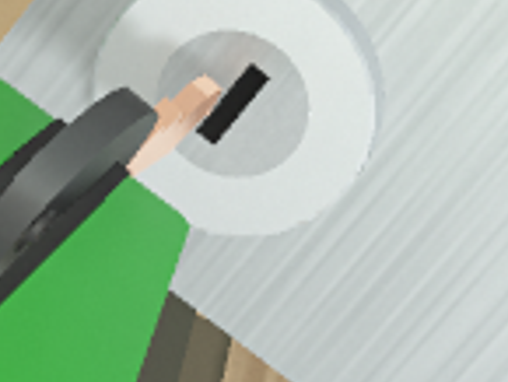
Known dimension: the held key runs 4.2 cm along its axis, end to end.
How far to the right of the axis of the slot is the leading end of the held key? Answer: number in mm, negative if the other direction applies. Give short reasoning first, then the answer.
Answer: Tip at [200, 104], slot at [232, 104]
Gap along the axis ≈ 0.2 mm
Pushed straight in, it lands at [201, 104]
Its miss has a component of 31.7 px to the left
Scale that way ≈ 10.44 px/mm
Offset = 31.7 / 10.44 = 3.0 mm
Answer: -3.0
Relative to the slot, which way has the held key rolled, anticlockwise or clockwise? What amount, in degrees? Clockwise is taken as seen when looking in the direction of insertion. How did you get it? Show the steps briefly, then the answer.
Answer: Across its tip, its midline runs from [192, 98] to [208, 111]
Matched to the slot, that would run from [192, 98] to [208, 111]
So it's rolled about 0°
Answer: 0°
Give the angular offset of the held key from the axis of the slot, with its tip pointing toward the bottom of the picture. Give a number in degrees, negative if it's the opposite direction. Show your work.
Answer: Tip at [200, 104]
30 mm back along its center line: [64, 189]
If it were straight, that would be at [82, 210]
The difference has a component of 20.2 px toward the top of the picture
At about 12.18 px/mm, that's 20.2 / 12.18 = 1.7 mm
Its tail end leans asin(1.7 / 30) = 3° that way, so its tip points toward the bottom of the picture
Answer: 3
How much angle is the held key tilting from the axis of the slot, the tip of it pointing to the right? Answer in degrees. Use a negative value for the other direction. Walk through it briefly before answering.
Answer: Tip at [200, 104]
30 mm back along its center line: [64, 189]
If it were straight, that would be at [82, 210]
The difference has a component of 16.4 px to the left
At about 12.72 px/mm, that's 16.4 / 12.72 = 1.3 mm
Its tail end leans asin(1.3 / 30) = 2° that way, so its tip points to the right
Answer: 2
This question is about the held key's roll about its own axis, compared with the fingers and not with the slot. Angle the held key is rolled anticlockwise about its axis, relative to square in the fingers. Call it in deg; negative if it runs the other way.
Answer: 0
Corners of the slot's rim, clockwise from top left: [251, 62], [271, 77], [214, 146], [194, 131]
